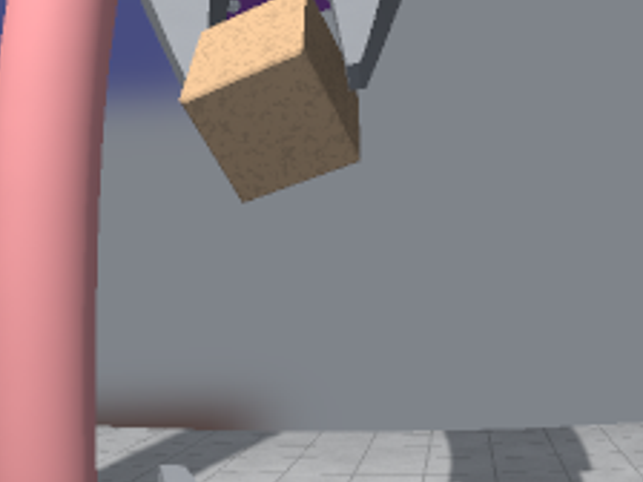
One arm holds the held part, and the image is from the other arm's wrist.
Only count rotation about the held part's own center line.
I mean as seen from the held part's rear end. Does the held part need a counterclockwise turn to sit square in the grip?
Yes

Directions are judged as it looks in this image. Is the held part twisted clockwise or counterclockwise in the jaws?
Counterclockwise

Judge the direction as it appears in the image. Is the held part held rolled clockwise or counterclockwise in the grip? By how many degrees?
Counterclockwise, 18°
